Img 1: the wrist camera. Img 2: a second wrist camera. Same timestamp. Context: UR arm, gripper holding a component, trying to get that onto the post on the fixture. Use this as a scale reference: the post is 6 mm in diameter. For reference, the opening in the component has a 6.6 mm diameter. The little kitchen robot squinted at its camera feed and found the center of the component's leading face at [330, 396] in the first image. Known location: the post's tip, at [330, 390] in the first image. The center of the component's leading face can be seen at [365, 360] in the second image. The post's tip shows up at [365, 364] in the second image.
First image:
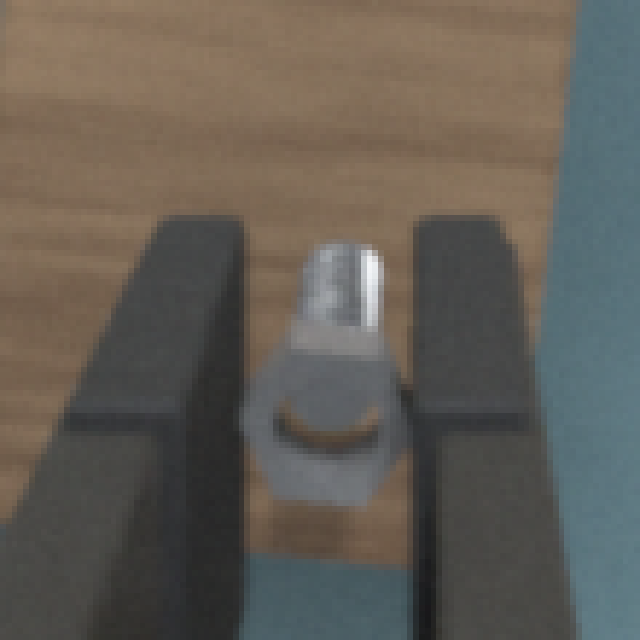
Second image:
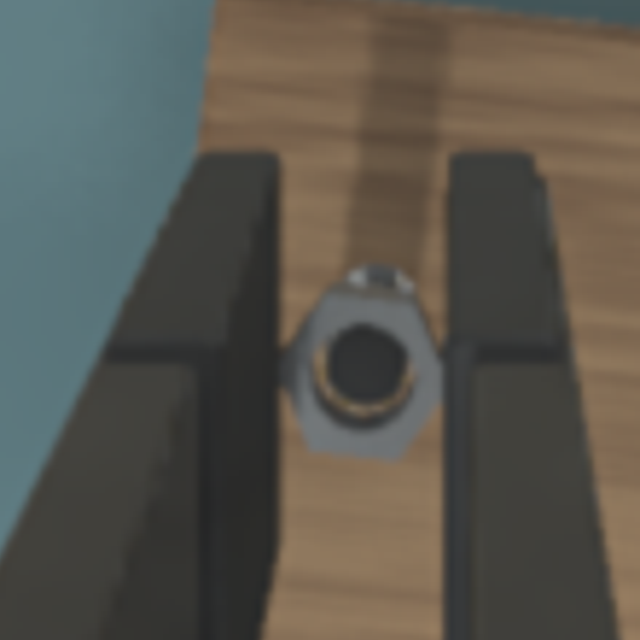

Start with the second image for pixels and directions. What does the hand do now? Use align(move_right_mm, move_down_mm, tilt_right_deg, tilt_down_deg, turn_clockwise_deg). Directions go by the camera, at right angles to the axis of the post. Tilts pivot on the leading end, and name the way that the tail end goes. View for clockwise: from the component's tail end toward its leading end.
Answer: align(0.0, 0.3, 0, 0, 0)
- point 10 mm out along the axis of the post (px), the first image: [324, 455]
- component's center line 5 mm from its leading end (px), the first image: [327, 427]
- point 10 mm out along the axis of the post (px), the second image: [359, 399]
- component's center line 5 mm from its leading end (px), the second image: [362, 377]
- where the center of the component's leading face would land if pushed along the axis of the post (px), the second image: [365, 359]
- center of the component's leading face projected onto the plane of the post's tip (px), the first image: [330, 395]
